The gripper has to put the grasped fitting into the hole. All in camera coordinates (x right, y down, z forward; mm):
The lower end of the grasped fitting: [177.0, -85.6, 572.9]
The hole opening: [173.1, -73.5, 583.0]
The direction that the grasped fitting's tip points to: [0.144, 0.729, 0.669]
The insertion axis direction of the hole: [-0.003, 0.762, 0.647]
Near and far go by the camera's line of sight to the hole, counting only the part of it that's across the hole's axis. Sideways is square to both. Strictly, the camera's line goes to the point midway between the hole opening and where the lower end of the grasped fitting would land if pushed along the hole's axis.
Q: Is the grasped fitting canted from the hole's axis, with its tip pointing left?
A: no
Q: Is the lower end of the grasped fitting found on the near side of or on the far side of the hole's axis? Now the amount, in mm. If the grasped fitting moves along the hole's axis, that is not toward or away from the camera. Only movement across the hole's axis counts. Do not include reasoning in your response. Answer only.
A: far side, 1.4 mm
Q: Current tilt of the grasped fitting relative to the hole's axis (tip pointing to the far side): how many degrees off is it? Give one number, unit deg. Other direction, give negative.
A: 5
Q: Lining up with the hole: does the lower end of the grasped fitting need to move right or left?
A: left
